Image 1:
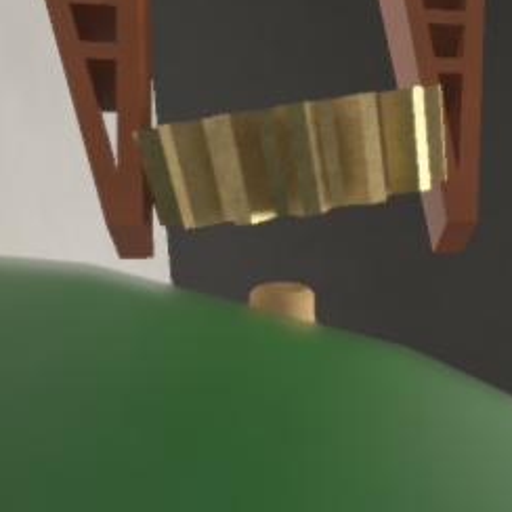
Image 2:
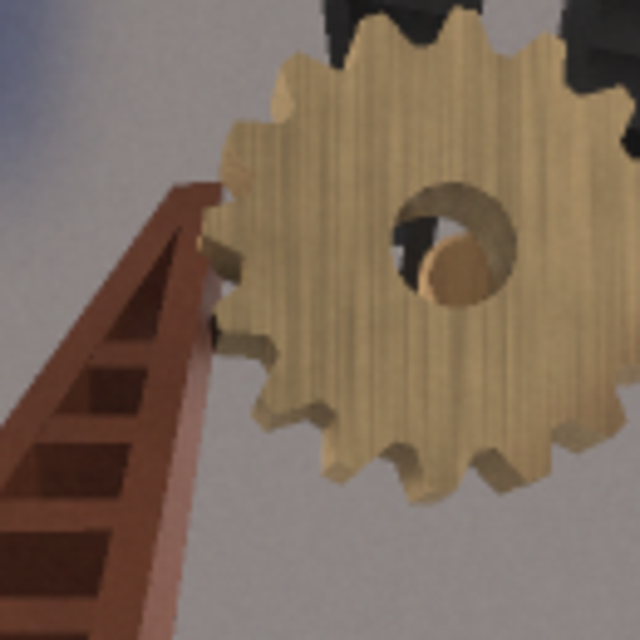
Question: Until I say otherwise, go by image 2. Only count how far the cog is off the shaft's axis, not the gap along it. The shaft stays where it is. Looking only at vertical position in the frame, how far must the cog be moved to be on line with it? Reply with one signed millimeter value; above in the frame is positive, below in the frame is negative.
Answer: +3 mm
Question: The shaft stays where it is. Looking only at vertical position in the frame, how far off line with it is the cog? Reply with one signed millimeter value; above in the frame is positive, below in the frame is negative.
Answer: -3 mm
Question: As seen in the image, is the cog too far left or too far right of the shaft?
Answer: Too far left
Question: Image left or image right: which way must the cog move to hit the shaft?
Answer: Image right
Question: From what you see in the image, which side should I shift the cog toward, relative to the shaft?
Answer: The right
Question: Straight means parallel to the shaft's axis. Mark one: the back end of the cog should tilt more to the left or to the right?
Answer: left
